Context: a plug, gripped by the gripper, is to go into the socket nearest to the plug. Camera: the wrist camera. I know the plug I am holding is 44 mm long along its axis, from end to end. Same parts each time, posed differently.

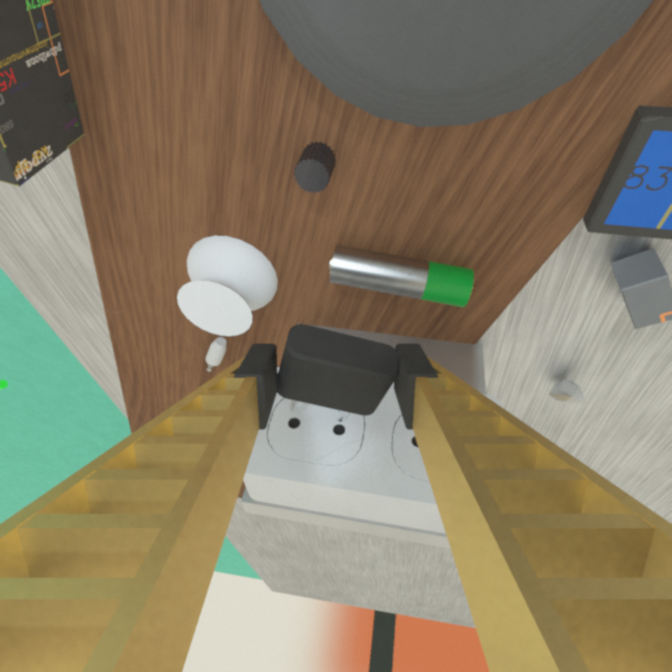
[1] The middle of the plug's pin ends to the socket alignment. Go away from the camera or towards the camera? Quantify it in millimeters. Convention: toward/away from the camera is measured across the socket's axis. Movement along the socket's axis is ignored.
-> Towards, 3.0 mm
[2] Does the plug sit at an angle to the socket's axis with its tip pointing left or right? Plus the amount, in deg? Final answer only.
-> Left, 14.5°
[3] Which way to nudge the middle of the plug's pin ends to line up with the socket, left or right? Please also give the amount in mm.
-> Left, 0.8 mm
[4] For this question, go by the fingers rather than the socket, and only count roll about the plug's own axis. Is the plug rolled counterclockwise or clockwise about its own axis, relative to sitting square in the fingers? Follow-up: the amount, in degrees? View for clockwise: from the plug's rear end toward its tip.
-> Clockwise, 5.8°
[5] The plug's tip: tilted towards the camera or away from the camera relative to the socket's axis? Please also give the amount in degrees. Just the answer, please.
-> Away, 3.9°
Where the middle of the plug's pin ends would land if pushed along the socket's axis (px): [317, 419]

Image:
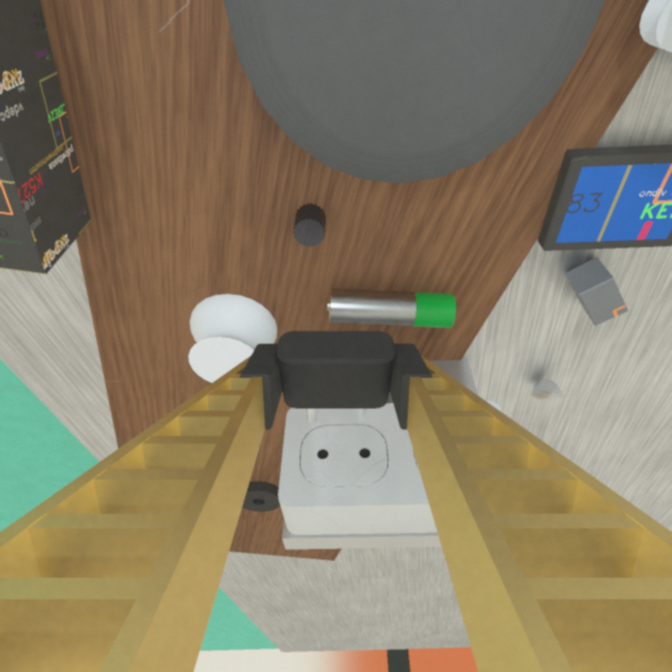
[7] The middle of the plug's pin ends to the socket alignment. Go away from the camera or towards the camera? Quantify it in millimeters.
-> Away, 0.7 mm
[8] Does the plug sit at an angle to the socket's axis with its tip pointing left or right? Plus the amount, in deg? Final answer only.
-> Left, 2.5°
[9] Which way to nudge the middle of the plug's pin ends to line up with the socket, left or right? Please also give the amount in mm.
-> Right, 2.3 mm
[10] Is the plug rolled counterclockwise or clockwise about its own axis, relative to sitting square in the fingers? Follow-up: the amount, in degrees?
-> 0.0°
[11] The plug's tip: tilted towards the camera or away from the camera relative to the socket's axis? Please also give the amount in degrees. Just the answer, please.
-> Away, 2.4°
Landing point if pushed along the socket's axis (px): [338, 455]

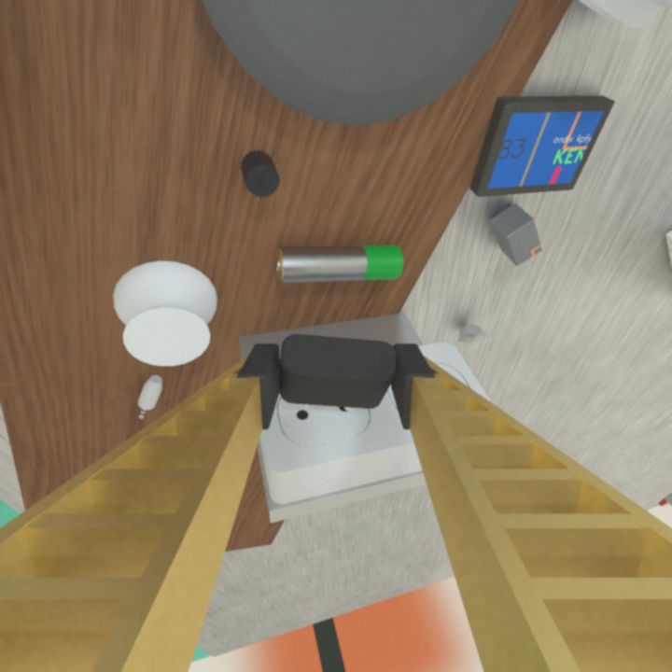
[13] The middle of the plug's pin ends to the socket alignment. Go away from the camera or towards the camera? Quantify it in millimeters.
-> Away, 3.6 mm
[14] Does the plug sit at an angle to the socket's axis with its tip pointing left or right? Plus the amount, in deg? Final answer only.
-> Left, 3.9°
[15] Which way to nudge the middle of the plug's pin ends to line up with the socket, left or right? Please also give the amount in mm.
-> Left, 1.1 mm
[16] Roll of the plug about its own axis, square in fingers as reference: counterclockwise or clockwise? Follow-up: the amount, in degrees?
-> Clockwise, 1.4°
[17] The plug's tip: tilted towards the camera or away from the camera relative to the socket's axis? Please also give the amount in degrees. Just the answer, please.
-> Away, 14.1°
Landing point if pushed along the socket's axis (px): [325, 417]

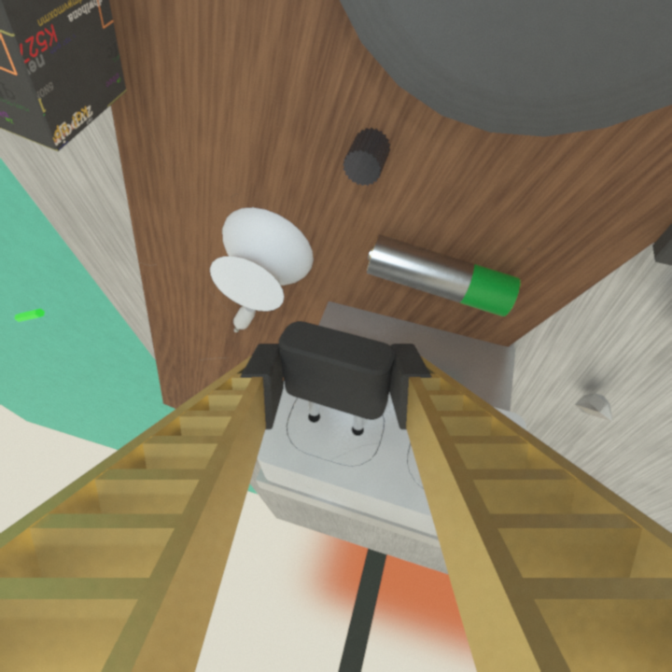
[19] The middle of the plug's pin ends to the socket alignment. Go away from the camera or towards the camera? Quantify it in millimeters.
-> Away, 0.3 mm
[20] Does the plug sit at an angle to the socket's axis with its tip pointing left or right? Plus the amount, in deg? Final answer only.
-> Right, 1.5°
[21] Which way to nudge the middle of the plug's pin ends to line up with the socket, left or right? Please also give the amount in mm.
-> 0.0 mm
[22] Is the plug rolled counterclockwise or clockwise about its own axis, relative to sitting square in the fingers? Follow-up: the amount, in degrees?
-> Clockwise, 20.5°
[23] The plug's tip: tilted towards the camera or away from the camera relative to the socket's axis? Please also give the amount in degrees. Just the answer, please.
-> Towards, 10.8°
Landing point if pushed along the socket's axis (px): [335, 423]

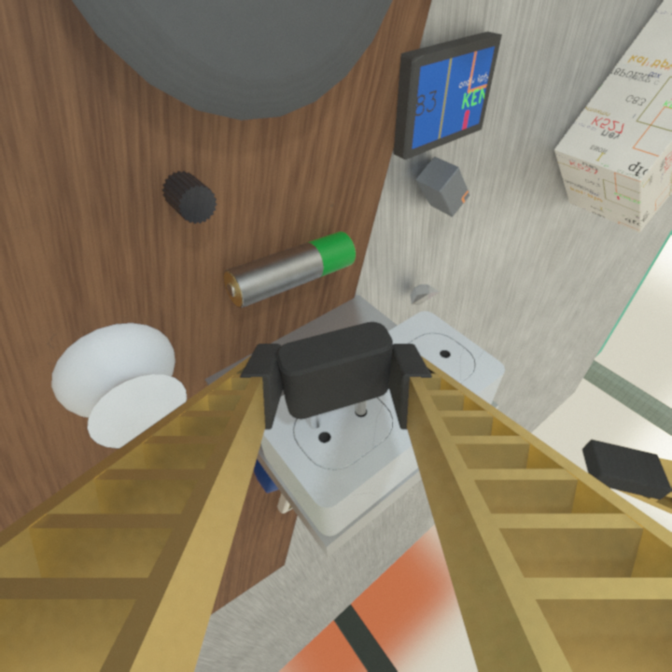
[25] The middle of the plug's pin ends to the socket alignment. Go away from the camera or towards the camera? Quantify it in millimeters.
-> Towards, 1.9 mm
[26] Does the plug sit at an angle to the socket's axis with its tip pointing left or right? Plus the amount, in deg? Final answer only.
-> Right, 0.7°
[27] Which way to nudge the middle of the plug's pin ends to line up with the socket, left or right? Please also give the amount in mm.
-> Right, 1.8 mm
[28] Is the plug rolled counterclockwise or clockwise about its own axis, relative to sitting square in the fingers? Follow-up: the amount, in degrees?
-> Counterclockwise, 18.1°
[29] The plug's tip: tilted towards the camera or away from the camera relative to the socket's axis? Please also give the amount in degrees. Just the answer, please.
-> Away, 0.5°
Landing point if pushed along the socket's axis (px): [338, 420]

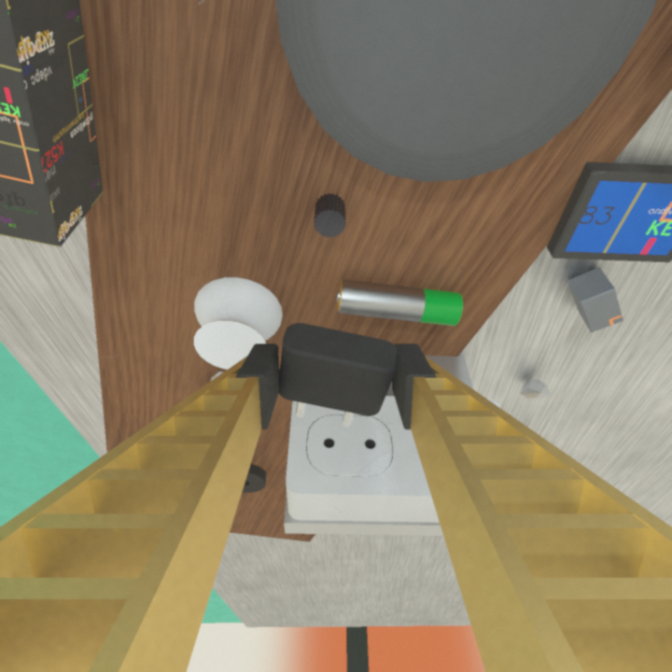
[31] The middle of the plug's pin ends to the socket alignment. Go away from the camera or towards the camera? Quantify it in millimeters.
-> Away, 6.2 mm
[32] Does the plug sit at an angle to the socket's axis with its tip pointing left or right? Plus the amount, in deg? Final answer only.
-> Left, 6.6°
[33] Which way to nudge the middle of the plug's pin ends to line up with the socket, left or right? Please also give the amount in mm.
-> Right, 12.0 mm
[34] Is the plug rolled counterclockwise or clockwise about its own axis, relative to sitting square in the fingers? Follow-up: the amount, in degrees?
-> Clockwise, 7.4°
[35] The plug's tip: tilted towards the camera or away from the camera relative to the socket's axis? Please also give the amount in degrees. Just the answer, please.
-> Towards, 0.6°
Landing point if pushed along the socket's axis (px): [322, 453]
